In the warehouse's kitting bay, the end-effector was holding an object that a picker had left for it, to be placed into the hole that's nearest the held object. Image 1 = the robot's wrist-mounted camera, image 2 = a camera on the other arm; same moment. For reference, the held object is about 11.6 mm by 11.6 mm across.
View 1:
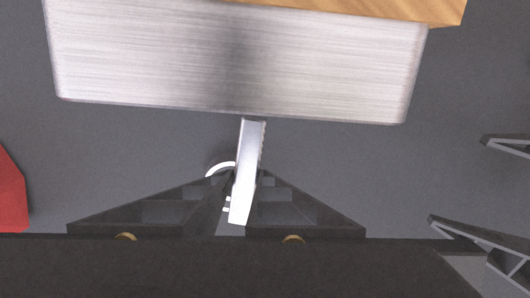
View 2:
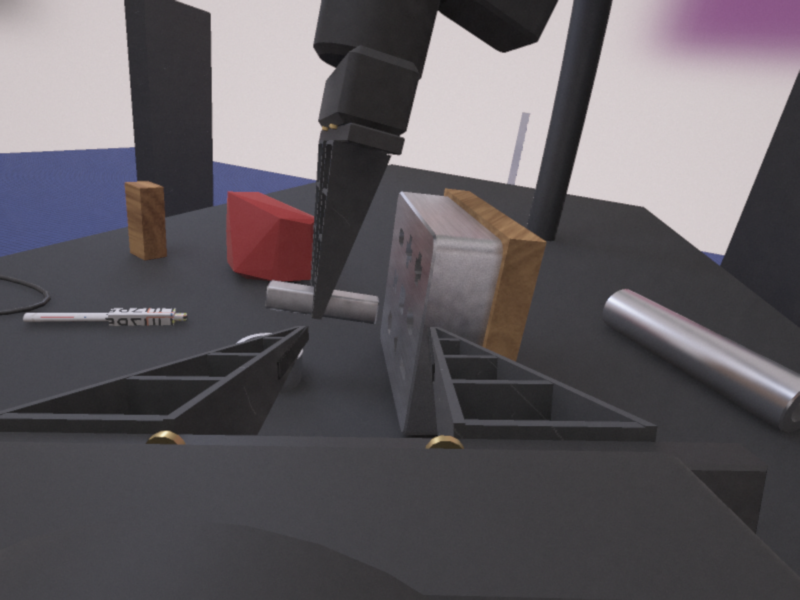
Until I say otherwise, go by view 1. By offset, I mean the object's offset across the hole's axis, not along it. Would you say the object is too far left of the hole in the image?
No
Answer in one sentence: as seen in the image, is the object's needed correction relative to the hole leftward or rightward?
Its needed correction is leftward.
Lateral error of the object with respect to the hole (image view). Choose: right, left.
Right
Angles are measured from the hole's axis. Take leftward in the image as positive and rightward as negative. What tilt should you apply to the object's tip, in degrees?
4°
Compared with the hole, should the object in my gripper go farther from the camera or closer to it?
It should go closer to the camera.
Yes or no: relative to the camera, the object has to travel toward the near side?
Yes
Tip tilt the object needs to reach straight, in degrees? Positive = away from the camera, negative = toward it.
-4°
